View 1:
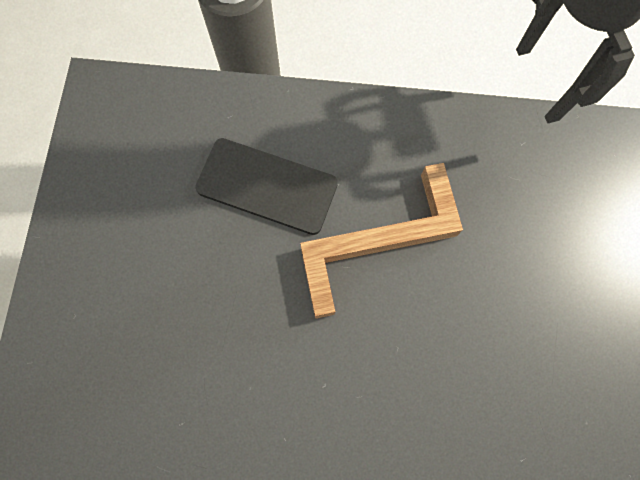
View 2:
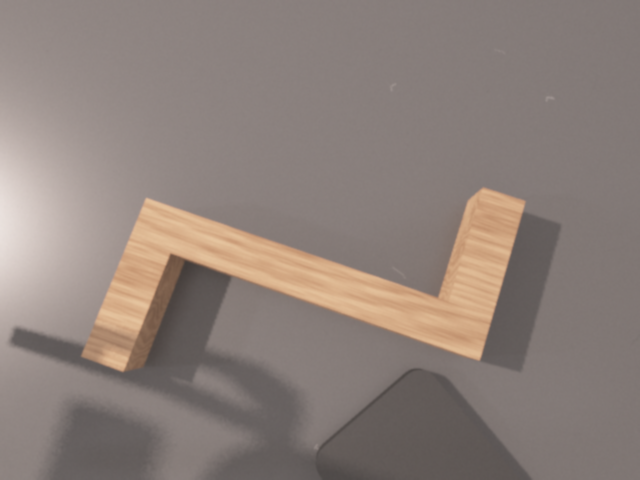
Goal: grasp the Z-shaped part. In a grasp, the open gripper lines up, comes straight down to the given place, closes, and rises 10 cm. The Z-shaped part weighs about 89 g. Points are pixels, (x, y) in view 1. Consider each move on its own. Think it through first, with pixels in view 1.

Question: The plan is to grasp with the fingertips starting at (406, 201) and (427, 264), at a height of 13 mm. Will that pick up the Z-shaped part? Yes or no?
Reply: Way in: clear.
The fingers overlap it by 13 mm from their tips.
Width at the pads: 20 mm
Once gripped, the pads press on it head-on.
Weight: about 89 g
Center of mass: (380, 239), 40 mm horizontally from the middle of where it's gripped
The pads can hold that.
Answer: Yes

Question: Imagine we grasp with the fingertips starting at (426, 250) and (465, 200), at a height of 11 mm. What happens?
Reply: Way in: clear.
The fingers overlap it by 15 mm from their tips.
They meet a corner or a slope.
That's too steep for friction to hold.
Answer: It slips out as the fingers close.

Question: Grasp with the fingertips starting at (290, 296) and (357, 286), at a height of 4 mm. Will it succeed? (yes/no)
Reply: Way in: clear.
The fingers overlap it by 22 mm from their tips.
Width at the pads: 20 mm
Once gripped, the pads press on it head-on.
Weight: about 89 g
Center of mass: (380, 239), 85 mm horizontally from the middle of where it's gripped
The pads can hold that.
Answer: yes

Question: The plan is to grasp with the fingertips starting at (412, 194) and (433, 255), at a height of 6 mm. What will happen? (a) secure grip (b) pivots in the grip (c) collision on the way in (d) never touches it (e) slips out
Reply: Way in: clear.
The fingers overlap it by 20 mm from their tips.
Width at the pads: 20 mm
Once gripped, the pads press on it head-on.
Weight: about 89 g
Center of mass: (380, 239), 50 mm horizontally from the middle of where it's gripped
The pads can hold that.
Answer: a

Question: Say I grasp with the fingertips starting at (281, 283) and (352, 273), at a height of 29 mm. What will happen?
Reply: Way in: clear.
Between the pads: nothing. They close 4 mm short of it.
Answer: The fingers miss it, and close on air.
